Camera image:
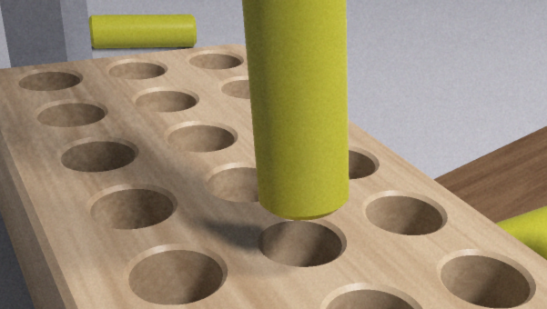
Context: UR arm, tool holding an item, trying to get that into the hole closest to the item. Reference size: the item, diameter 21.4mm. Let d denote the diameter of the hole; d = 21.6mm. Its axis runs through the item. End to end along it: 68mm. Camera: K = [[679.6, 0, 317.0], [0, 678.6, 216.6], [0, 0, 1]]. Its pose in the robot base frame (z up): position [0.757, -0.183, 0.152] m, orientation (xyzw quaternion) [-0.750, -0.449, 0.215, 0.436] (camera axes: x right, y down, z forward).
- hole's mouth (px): (300, 239)
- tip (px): (304, 203)
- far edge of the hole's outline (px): (301, 217)
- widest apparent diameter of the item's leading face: 73 px
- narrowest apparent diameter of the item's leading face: 33 px
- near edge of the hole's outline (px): (298, 264)
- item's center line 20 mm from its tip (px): (300, 123)
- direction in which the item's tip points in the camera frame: [0.03, 0.88, 0.47]
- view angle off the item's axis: 63°
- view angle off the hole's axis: 56°
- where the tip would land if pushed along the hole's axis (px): (300, 251)

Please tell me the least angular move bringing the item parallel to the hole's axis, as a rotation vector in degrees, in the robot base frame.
[-3, 6, 0]

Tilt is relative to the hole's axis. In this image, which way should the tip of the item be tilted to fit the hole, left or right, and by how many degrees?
Left, 6 degrees

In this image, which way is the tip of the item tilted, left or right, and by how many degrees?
Right, 6 degrees

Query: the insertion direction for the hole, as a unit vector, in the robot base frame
[0.00, 0.00, -1.00]

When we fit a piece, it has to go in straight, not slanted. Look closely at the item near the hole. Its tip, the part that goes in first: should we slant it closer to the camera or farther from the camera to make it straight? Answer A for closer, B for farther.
B

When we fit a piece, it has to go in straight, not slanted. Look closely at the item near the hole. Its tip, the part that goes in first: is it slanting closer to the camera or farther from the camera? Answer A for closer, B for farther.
A

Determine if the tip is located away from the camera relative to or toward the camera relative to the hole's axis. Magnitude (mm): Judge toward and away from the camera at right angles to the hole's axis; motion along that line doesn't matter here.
5.4 mm toward

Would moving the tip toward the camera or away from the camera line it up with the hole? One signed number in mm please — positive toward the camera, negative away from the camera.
-5.4

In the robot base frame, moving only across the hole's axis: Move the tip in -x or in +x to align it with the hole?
-x
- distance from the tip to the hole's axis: 5.4 mm
